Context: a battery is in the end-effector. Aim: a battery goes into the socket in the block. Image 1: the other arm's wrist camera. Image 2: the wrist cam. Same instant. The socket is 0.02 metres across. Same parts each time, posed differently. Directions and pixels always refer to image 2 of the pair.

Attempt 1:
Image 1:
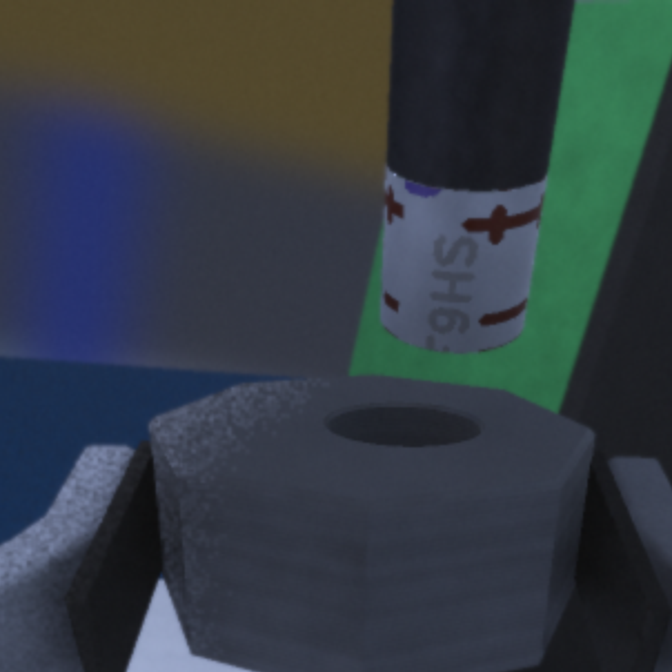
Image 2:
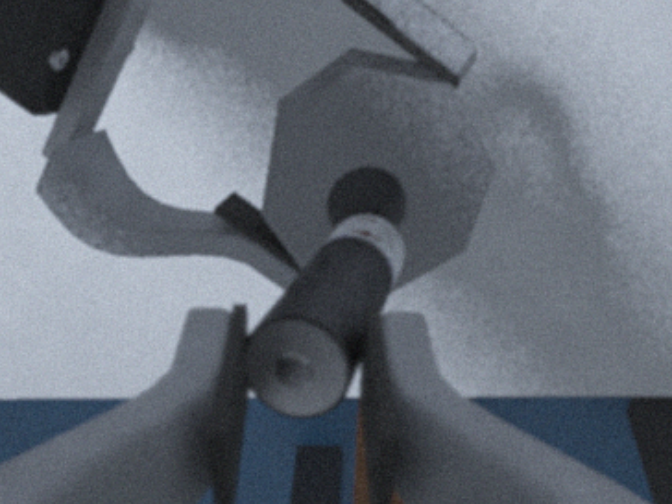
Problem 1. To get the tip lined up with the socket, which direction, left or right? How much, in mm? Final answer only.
Right, 1.8 mm

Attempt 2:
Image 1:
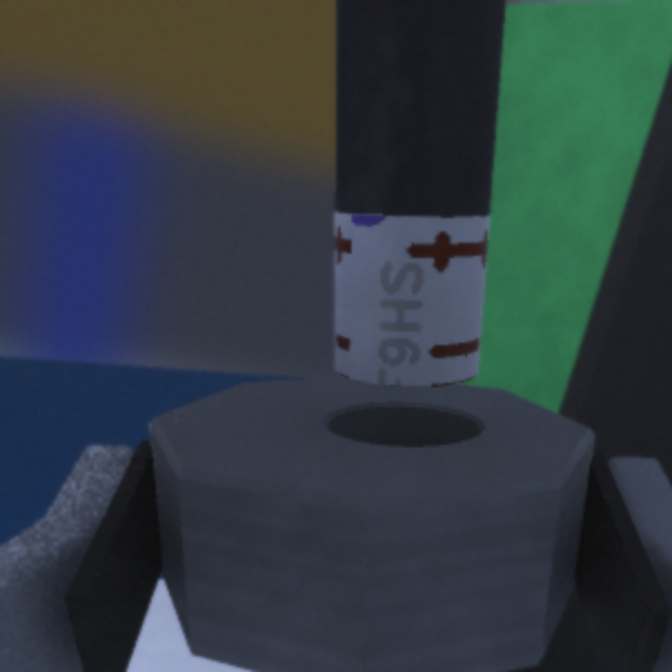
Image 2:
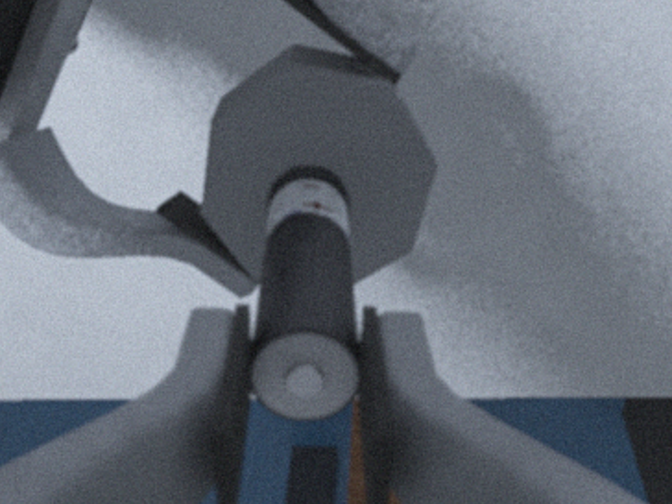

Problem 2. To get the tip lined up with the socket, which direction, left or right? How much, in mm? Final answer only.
0.0 mm

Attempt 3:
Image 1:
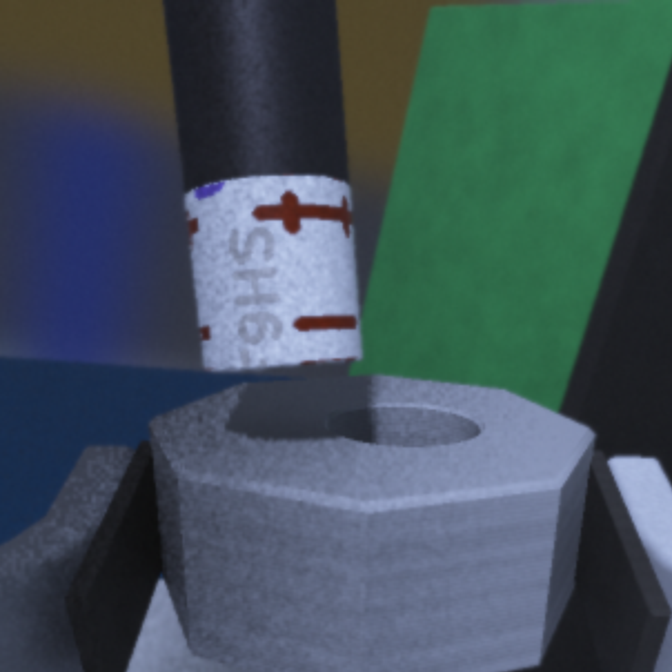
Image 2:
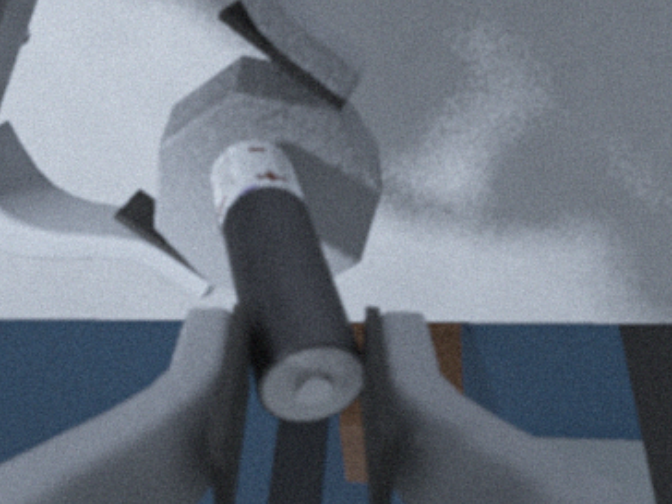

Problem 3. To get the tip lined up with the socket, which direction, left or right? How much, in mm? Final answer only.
Right, 2.9 mm

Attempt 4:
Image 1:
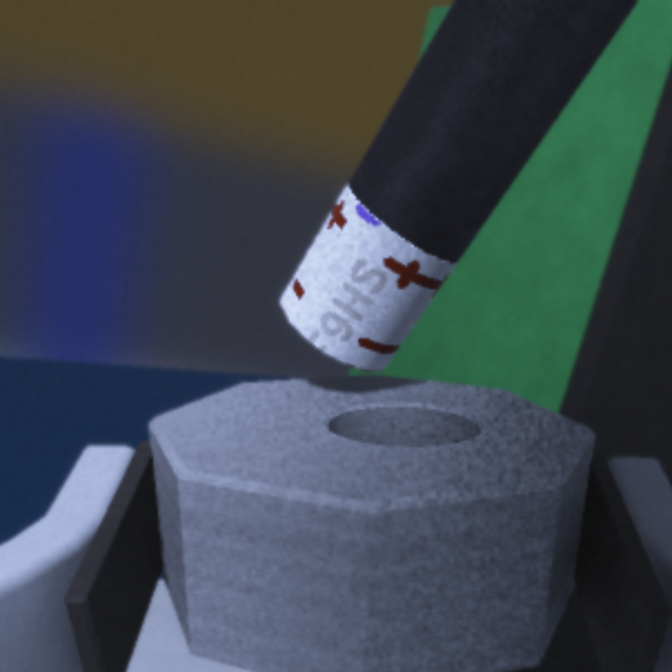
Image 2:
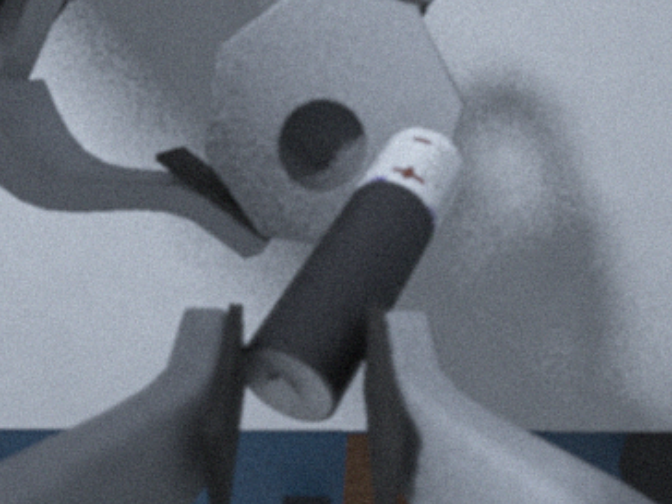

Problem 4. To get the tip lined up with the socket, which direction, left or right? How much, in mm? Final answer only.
Left, 21.5 mm

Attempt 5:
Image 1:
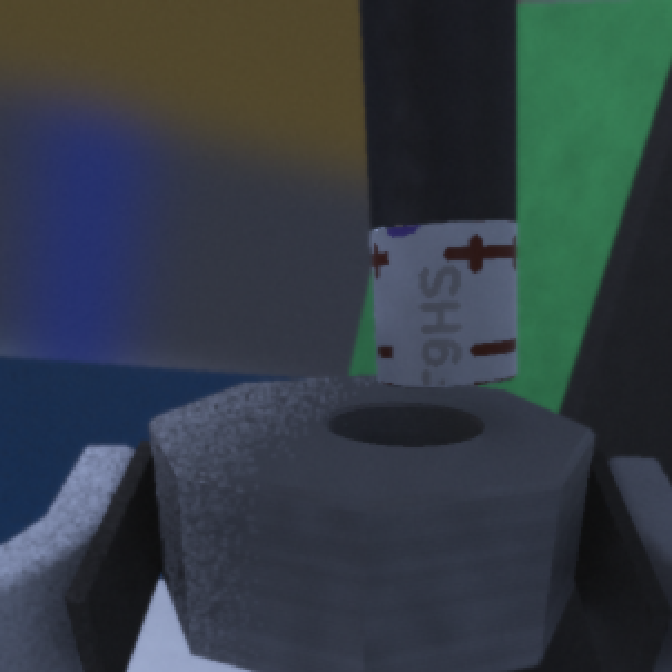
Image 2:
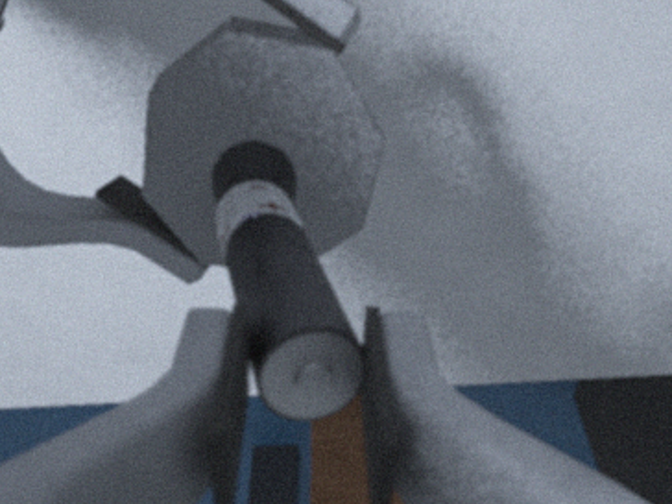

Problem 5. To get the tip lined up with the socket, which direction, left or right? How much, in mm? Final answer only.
Right, 0.1 mm
